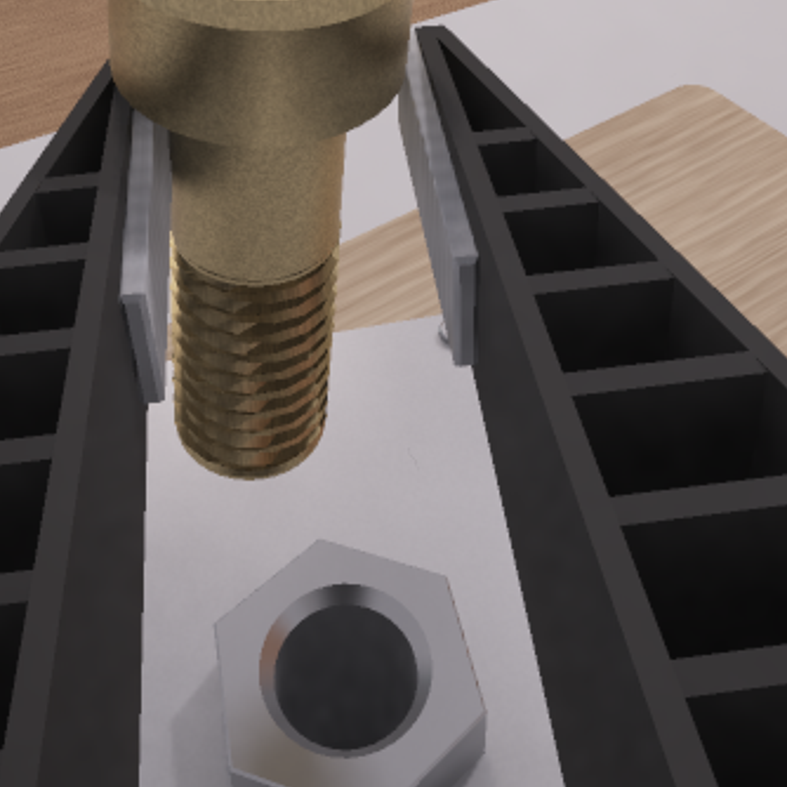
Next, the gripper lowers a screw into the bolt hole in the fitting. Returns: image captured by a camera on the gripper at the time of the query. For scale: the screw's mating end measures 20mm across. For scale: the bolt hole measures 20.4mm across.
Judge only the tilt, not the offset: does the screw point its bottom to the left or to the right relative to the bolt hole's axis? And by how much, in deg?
left, 5°
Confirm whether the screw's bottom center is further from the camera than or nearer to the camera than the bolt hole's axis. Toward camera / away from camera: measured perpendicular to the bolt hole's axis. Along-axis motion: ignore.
further
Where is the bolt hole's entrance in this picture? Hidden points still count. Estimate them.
(345, 665)
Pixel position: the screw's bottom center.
(250, 418)
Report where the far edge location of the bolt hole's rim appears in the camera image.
(339, 596)
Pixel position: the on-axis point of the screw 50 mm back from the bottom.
(258, 104)
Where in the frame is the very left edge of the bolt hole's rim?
(273, 673)
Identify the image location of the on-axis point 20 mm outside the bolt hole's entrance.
(342, 579)
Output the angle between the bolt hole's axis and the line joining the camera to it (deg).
30°
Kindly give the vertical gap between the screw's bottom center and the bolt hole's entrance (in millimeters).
42 mm
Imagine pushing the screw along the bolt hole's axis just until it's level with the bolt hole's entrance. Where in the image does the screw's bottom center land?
(268, 611)
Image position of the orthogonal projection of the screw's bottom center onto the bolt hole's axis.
(337, 470)
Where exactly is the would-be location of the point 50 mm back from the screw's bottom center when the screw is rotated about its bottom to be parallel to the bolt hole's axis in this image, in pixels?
(222, 105)
